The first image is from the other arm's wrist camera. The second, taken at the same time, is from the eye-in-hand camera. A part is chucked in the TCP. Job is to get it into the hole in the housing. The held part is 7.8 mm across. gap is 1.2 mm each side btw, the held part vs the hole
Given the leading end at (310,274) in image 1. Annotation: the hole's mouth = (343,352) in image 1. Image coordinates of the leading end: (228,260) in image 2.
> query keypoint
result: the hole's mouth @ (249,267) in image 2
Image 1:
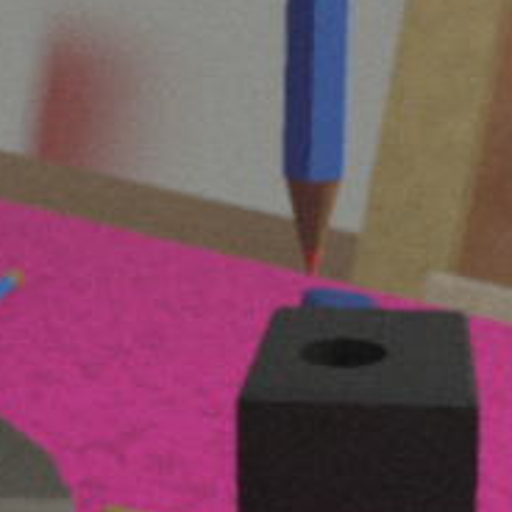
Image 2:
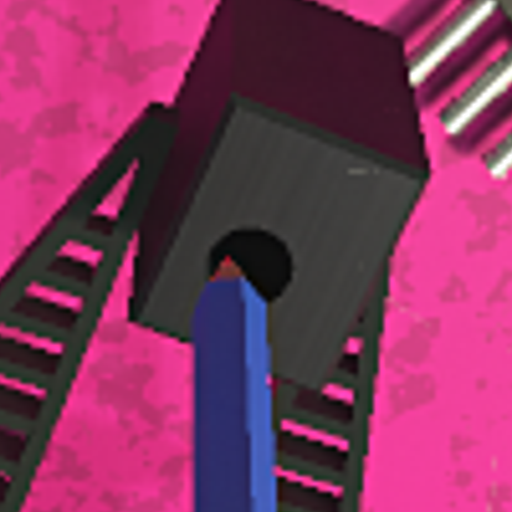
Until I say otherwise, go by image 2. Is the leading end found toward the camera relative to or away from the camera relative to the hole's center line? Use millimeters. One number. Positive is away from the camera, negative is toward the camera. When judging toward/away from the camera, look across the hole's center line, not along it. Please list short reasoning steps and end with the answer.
Image 2: leading end at (228,260), hole at (249,267)
Image 1: leading end at (310,274), hole at (343,352)
Let g be the gap along the axis, d the offset away from image 2's camera, and s the offset to the right in image 2
s ≈ -2.5 mm
In image 2 it looks -0.8 mm out along the axis: 0.41 g + 0.91 d + 0.01 s = -0.8
In image 1 it looks 9.0 mm out along the axis: 0.94 g - 0.31 d + 0.11 s = 9.0
Solving: g = 8.3 mm, d = -4.6 mm
Answer: -4.6

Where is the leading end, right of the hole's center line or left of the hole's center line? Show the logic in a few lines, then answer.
Leading end at (228,260), hole at (249,267)
Gap along the axis ≈ 8.3 mm
Pushed straight in, it lands at (228,232)
Its miss has a component of 21.4 px left
Scale that way ≈ 8.49 px/mm
Offset = 21.4 / 8.49 = 2.5 mm
Answer: left
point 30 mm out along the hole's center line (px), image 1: (345,94)
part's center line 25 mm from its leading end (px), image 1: (316,61)
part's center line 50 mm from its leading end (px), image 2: (233,490)
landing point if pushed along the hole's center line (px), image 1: (310,342)
